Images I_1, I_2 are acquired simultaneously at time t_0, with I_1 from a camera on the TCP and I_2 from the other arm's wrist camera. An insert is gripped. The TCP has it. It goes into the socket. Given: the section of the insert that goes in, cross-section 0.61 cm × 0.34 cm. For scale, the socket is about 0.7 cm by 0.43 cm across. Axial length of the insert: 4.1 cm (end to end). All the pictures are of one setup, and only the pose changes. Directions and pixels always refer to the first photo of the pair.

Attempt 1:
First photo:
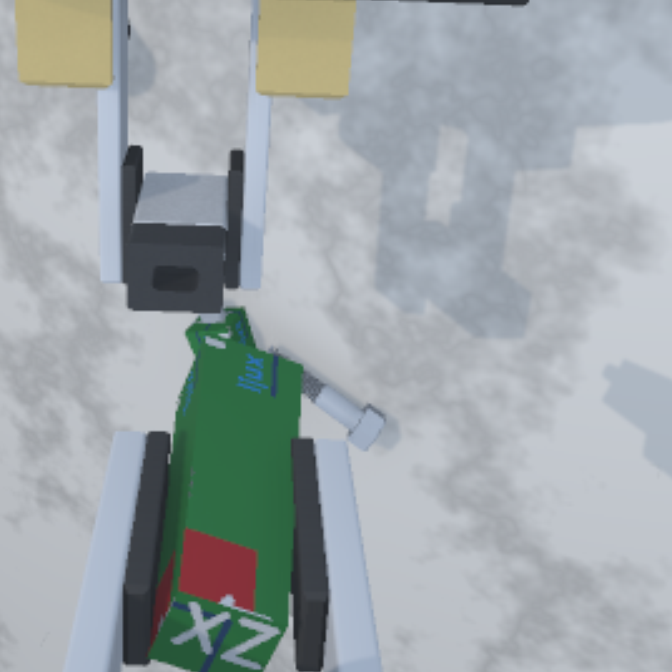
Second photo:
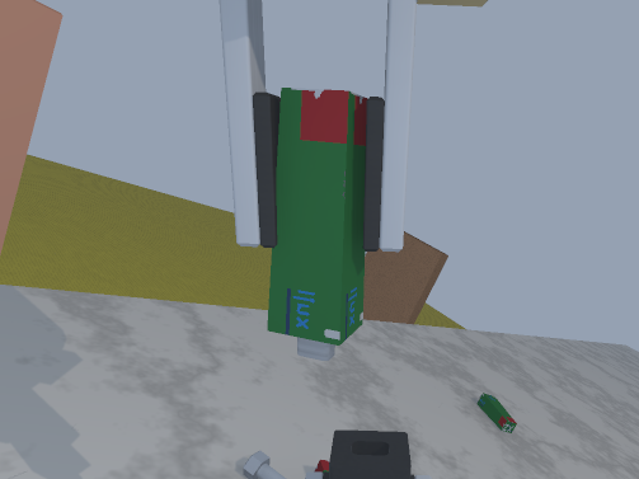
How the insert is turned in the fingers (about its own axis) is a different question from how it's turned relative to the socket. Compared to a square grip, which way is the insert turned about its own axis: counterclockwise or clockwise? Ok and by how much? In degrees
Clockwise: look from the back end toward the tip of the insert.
Clockwise, 18°
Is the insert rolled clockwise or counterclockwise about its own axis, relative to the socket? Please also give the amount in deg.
Clockwise, 18°
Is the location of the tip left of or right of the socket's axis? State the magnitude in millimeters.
Right, 10.0 mm
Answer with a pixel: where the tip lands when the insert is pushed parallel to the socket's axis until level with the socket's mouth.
(243, 280)

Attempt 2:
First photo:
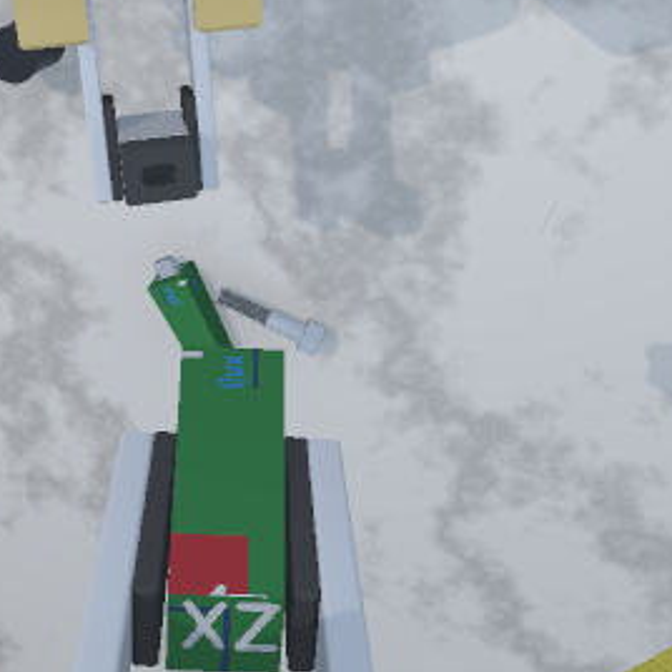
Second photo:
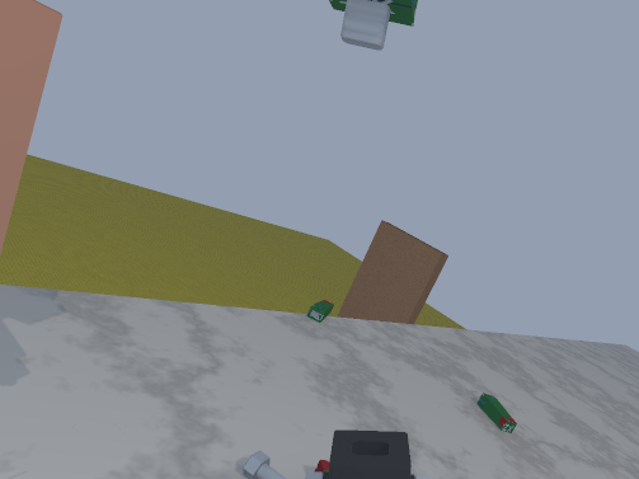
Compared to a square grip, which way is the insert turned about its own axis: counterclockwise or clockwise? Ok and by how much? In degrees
0°
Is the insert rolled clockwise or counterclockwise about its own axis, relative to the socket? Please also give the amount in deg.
Clockwise, 6°
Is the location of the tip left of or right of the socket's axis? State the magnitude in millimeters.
Right, 3.3 mm
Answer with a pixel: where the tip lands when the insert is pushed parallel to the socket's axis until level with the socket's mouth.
(178, 179)

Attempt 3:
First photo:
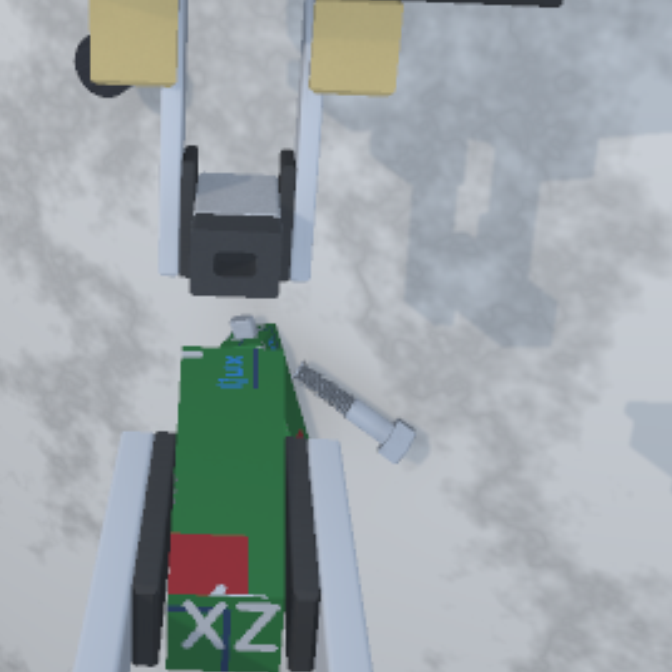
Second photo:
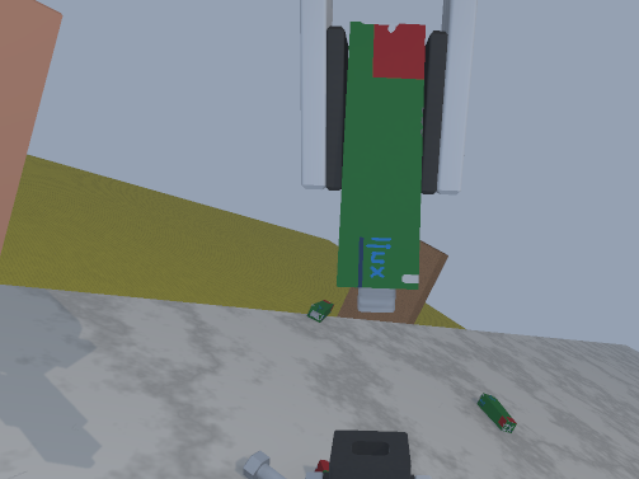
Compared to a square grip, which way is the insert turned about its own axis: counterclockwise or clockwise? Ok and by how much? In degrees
0°
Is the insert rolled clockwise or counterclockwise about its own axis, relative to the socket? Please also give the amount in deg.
0°
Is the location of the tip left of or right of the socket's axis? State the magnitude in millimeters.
0.0 mm
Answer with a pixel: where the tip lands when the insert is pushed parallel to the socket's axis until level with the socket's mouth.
(235, 264)

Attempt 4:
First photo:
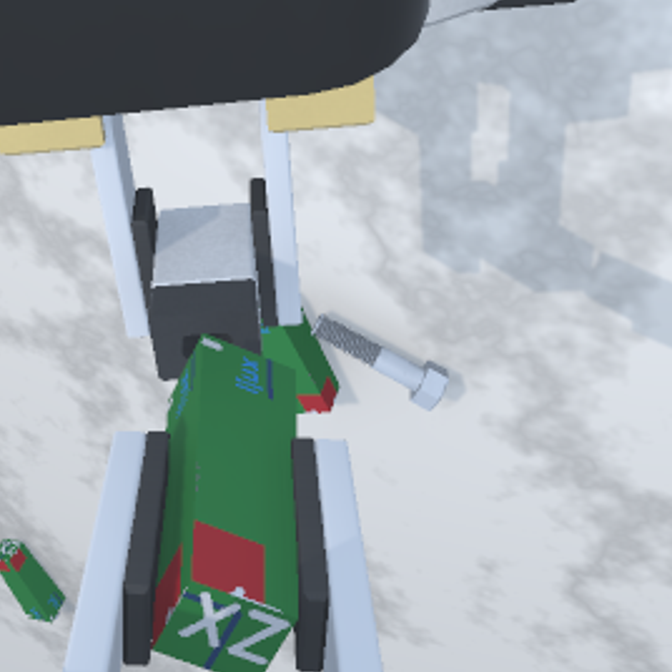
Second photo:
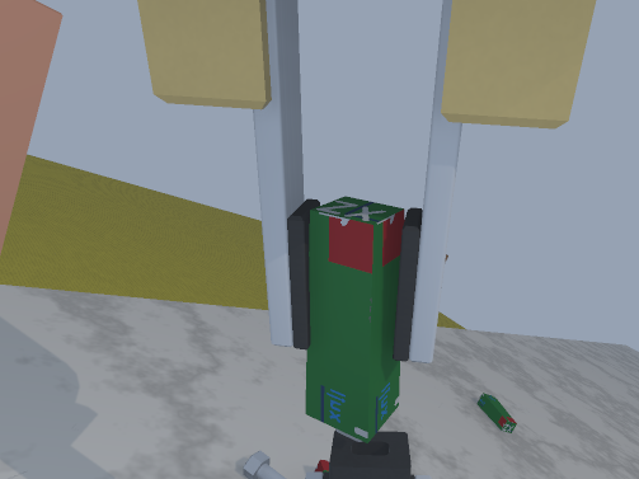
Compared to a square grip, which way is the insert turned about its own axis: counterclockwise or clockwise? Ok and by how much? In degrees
Clockwise, 22°
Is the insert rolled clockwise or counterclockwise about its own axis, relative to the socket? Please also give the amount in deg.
Clockwise, 30°
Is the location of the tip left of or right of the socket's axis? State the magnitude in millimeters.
Right, 3.3 mm
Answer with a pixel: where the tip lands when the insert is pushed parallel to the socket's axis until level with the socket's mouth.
(232, 342)

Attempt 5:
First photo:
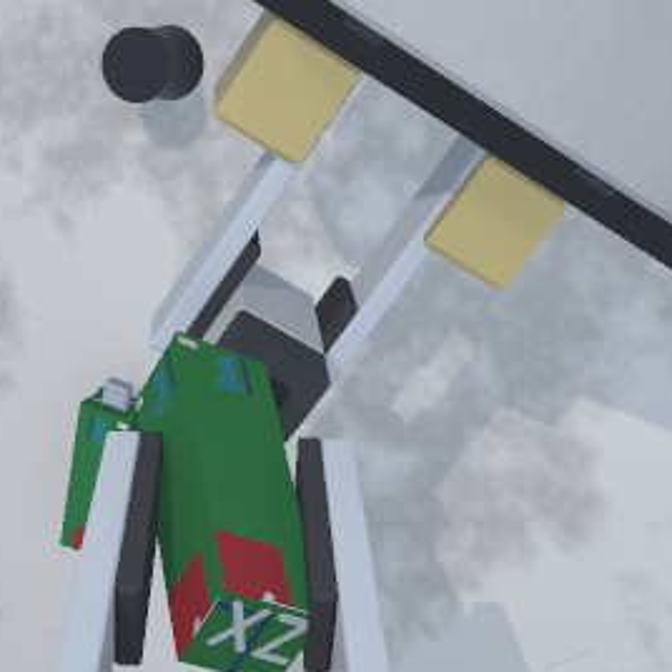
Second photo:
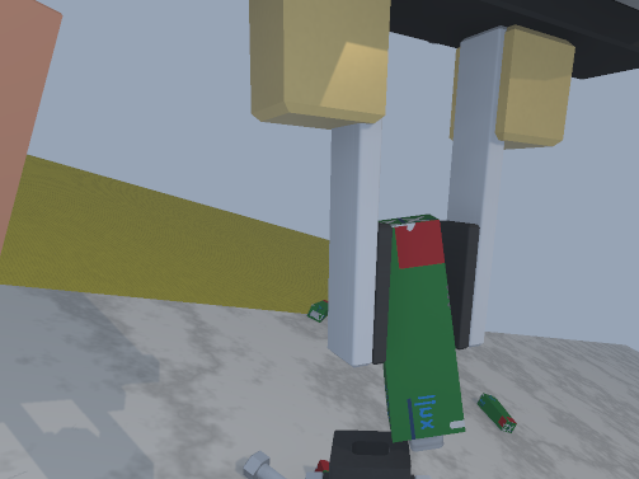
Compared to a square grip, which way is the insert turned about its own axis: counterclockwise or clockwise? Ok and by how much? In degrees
Clockwise, 27°
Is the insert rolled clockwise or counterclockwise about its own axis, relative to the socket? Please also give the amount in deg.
Counterclockwise, 4°
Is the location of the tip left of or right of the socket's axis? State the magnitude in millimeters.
Left, 8.6 mm
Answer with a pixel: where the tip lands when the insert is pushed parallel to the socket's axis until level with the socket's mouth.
(196, 353)

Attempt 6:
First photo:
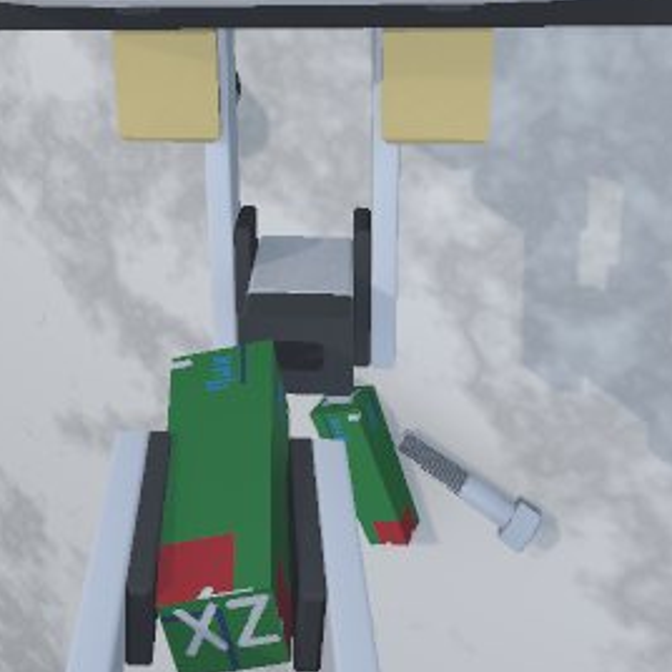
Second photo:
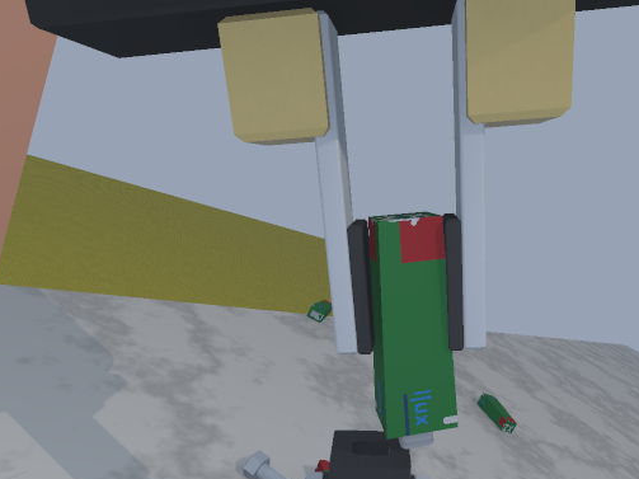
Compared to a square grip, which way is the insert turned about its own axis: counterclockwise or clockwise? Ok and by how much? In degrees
Counterclockwise, 15°
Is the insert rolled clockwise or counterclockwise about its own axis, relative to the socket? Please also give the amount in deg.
Counterclockwise, 11°
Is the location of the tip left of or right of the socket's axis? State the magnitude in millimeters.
Left, 8.1 mm
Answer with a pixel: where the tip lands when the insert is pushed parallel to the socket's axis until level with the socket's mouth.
(233, 356)
